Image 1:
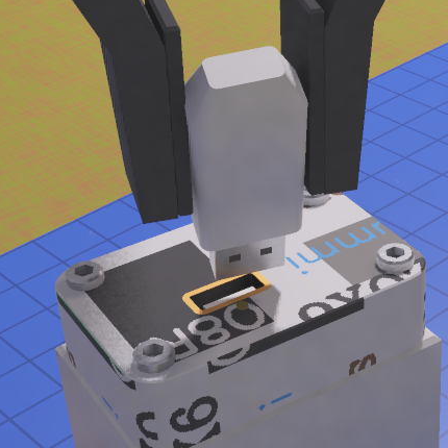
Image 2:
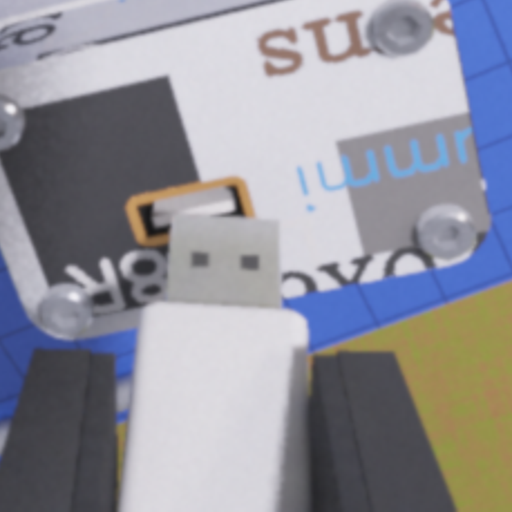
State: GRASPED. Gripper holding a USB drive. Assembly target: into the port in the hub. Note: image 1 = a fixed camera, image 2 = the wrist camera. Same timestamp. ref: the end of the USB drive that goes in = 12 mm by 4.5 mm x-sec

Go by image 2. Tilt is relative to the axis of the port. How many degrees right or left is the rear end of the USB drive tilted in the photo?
2° left.

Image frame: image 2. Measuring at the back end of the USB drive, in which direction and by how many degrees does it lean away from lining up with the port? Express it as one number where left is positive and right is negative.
+2°

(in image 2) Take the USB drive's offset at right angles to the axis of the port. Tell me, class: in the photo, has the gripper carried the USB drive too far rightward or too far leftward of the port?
It has carried it too far rightward.

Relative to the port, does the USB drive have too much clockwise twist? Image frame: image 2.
Yes.

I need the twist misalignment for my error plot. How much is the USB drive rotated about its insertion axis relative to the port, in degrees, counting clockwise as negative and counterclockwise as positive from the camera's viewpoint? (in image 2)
-16°

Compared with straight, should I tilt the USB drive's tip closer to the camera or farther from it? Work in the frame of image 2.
Farther from the camera.

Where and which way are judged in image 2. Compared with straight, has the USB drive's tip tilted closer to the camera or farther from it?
Closer to the camera.

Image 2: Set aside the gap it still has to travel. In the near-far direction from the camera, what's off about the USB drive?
It's too near the camera.

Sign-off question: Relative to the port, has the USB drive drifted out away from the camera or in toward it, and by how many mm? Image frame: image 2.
In toward the camera, 0.9 mm
